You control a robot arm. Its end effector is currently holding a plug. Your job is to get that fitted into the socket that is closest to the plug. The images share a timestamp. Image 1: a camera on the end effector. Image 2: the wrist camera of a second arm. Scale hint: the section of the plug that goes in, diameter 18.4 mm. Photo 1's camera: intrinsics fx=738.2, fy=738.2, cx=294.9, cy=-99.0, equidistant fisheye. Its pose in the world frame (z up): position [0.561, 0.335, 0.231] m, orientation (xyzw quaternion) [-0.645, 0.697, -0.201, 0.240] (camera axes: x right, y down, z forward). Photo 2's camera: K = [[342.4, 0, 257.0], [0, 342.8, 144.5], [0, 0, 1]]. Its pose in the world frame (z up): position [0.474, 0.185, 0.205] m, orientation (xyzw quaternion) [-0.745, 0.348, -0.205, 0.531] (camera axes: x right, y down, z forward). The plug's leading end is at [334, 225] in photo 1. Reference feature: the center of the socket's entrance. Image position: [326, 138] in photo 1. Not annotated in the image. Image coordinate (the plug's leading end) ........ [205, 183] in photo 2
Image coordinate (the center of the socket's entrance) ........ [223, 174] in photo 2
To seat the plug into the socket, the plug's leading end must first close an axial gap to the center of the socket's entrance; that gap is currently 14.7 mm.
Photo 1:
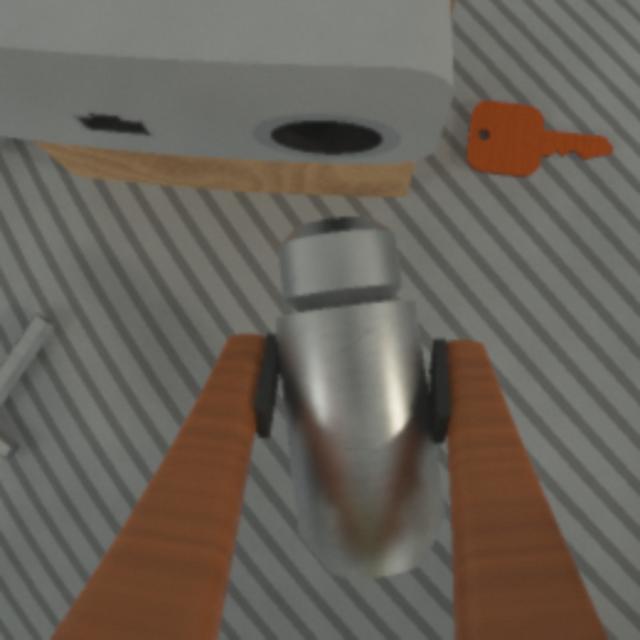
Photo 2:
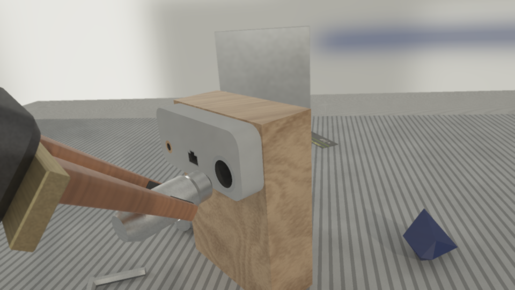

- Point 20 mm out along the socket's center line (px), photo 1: [320, 257]
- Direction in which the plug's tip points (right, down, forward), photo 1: [-0.10, -0.80, 0.59]
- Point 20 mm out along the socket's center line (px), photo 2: [195, 185]
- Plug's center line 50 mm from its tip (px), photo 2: [129, 223]
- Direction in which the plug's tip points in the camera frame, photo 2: [0.64, -0.32, 0.70]
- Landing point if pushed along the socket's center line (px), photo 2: [225, 175]
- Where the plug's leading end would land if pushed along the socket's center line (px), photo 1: [338, 138]

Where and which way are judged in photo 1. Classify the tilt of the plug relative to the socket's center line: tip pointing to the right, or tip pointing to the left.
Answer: Left

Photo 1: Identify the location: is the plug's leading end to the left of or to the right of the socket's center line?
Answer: Right

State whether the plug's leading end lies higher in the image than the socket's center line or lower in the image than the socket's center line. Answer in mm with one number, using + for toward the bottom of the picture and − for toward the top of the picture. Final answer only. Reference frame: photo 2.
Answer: 0.9

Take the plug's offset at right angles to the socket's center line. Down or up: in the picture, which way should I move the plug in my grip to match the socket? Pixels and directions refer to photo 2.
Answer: up
